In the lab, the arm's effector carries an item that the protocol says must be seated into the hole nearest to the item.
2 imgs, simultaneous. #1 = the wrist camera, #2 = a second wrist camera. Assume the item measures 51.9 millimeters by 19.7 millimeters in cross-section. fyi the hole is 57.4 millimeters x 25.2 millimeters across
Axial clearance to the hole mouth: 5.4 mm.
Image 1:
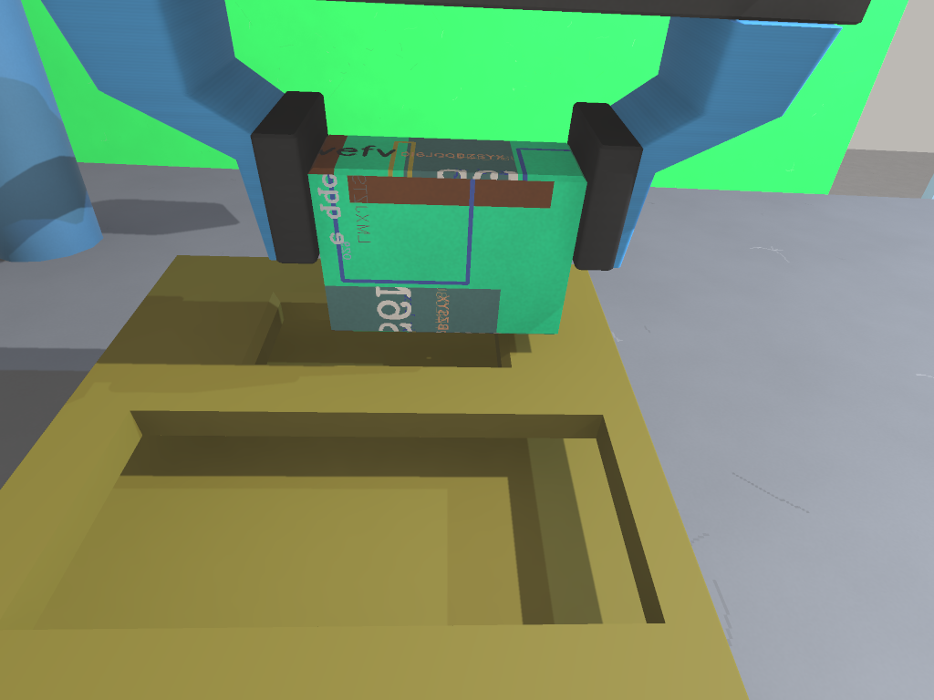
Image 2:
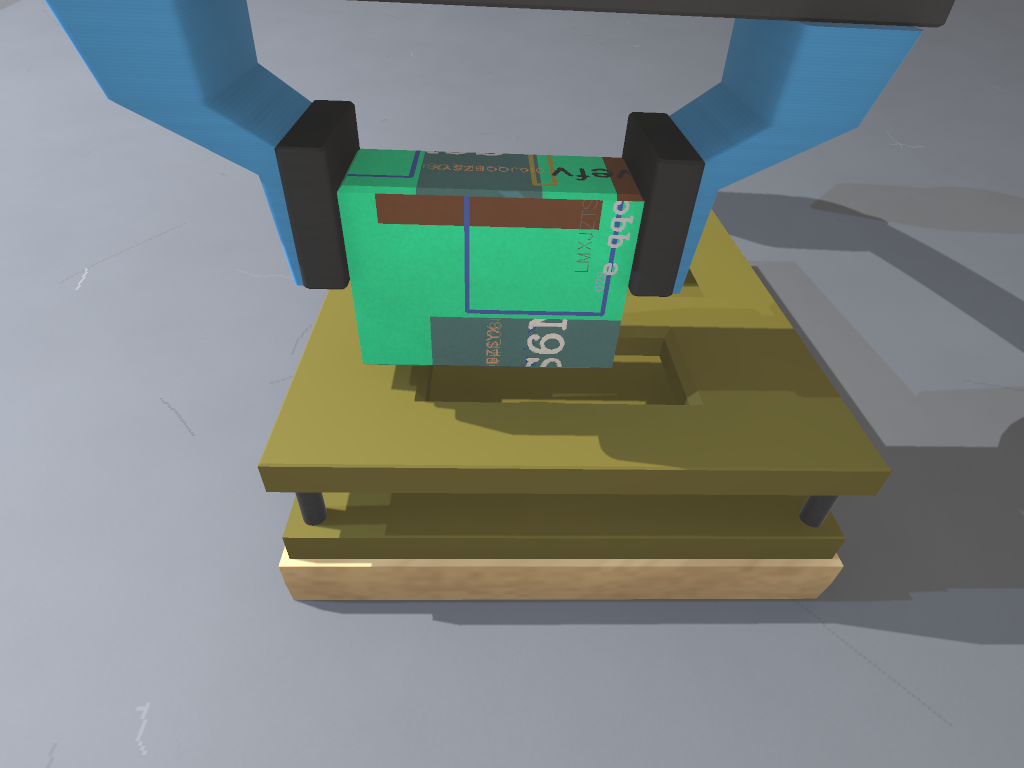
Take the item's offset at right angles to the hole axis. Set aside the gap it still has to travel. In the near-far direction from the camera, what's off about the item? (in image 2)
It's too near the camera.
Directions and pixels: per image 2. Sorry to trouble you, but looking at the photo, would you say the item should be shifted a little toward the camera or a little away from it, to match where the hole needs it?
away
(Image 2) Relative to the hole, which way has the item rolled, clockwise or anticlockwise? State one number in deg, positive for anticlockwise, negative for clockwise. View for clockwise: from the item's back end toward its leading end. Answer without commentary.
0
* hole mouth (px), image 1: (384, 326)
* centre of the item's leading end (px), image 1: (445, 309)
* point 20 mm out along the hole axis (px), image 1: (379, 256)
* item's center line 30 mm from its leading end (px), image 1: (448, 193)
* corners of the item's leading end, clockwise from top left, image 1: (347, 287), (542, 291), (553, 334), (336, 330)
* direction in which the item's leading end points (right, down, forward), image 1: [-0.04, 0.76, 0.64]
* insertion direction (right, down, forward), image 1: [-0.04, 0.76, 0.64]
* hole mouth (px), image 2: (555, 360)
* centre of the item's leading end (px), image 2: (488, 341)
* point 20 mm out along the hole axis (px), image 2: (563, 284)
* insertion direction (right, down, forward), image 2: [-0.04, 0.76, 0.64]
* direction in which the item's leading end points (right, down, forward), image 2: [-0.04, 0.76, 0.64]
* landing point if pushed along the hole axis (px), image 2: (488, 360)
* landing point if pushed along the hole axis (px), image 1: (445, 327)
